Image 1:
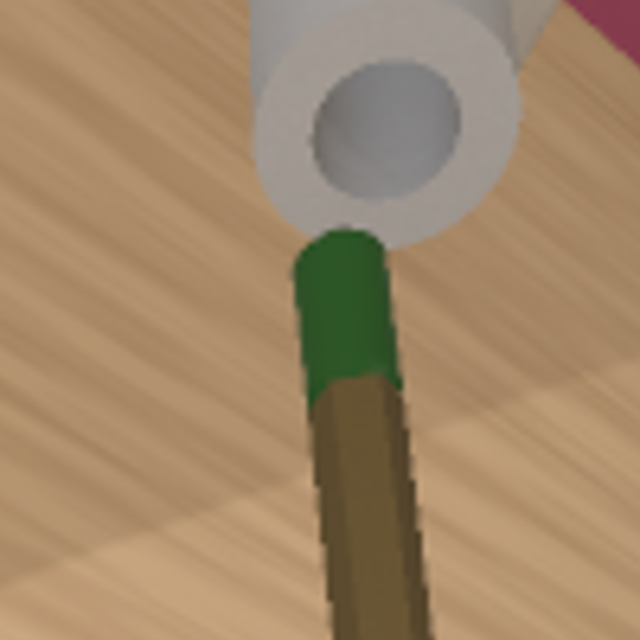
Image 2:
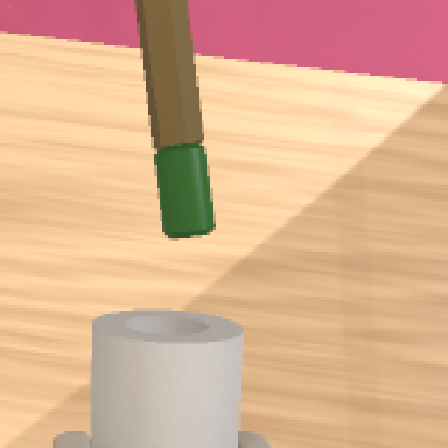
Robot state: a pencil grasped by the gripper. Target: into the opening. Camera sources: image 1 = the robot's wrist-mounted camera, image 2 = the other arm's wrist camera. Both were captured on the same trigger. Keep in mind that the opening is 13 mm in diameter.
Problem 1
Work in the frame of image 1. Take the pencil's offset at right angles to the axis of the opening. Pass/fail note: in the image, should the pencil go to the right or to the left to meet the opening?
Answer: To the right
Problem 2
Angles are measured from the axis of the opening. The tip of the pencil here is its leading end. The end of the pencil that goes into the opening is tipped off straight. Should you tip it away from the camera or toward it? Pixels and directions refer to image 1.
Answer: away
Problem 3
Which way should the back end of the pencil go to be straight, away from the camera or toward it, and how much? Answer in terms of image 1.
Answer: Toward the camera, 9 degrees.
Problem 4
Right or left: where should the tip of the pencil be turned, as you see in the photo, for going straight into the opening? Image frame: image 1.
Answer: right
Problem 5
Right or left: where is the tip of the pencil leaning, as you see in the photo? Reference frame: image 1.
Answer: left
